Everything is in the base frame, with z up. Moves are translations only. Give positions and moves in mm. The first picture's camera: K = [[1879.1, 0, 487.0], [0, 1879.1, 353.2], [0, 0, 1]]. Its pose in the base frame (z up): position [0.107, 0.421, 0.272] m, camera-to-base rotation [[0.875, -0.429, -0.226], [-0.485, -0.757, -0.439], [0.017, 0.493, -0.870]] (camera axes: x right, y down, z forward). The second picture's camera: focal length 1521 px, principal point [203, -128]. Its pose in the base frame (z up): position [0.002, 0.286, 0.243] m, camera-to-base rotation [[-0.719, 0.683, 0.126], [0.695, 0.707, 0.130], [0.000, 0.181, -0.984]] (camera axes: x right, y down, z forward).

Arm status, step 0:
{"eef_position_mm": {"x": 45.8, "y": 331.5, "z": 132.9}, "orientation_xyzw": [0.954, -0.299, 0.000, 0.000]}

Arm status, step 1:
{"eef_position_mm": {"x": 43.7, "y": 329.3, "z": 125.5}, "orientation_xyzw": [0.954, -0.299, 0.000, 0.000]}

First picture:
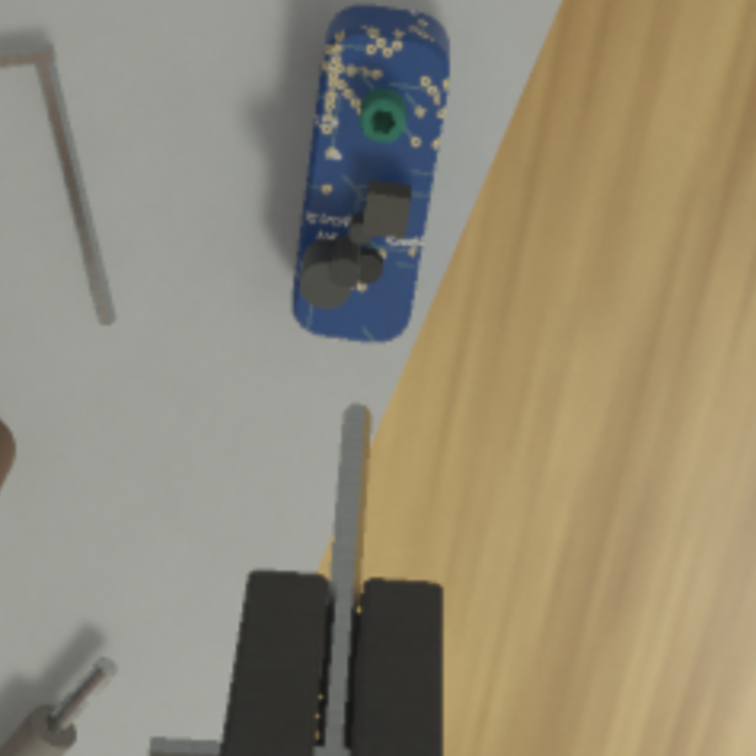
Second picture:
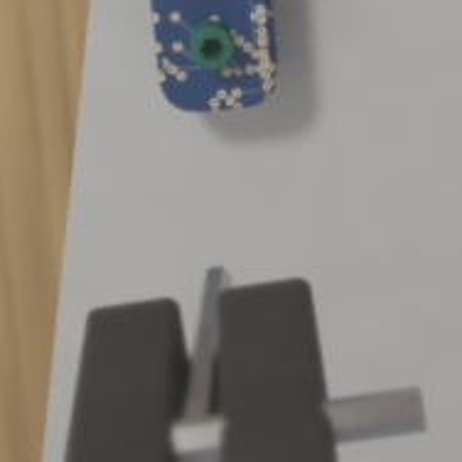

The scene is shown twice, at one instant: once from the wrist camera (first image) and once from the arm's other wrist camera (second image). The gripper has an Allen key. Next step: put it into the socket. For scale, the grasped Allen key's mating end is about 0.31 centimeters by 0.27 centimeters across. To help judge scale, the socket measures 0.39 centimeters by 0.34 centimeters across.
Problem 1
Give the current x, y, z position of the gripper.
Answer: {"x": 43.7, "y": 329.3, "z": 125.5}
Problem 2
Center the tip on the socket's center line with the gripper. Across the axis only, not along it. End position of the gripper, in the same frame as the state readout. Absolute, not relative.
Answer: {"x": 44.0, "y": 329.5, "z": 125.5}
